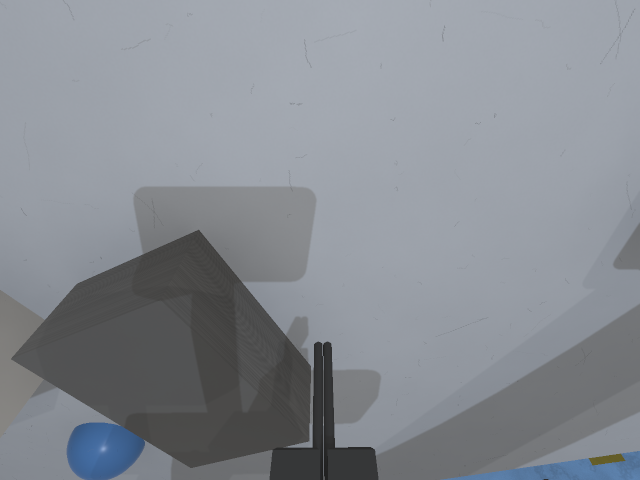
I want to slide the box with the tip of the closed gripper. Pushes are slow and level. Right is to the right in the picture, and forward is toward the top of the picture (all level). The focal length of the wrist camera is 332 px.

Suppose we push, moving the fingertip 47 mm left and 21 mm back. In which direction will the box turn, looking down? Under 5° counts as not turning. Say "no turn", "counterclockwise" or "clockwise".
no turn

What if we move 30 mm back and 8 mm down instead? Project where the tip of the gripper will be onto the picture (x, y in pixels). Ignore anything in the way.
[322, 378]

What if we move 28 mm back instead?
[322, 391]

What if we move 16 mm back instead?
[322, 375]

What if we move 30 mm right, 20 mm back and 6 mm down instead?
[389, 369]

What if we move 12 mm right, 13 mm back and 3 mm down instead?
[350, 365]

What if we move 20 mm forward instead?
[323, 318]

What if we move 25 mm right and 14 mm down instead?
[380, 325]
